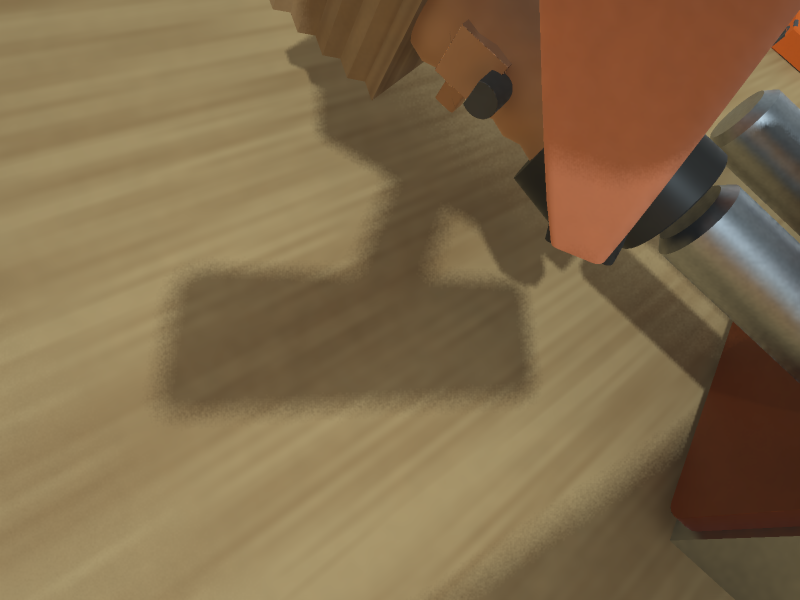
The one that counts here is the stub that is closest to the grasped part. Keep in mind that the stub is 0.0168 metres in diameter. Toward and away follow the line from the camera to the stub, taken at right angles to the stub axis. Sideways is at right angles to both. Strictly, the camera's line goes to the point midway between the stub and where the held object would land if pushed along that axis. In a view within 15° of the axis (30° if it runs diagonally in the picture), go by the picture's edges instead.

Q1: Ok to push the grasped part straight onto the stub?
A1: No. Move the grasped part 1 mm up in the image and 2 mm closer to the camera. Then guide it straight on.
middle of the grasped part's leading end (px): [671, 203]
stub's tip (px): [689, 212]
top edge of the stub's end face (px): [719, 185]
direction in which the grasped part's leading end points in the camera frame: [0.74, 0.67, 0.03]
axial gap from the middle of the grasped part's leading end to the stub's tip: 3 mm
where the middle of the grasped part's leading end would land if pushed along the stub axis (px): [682, 213]
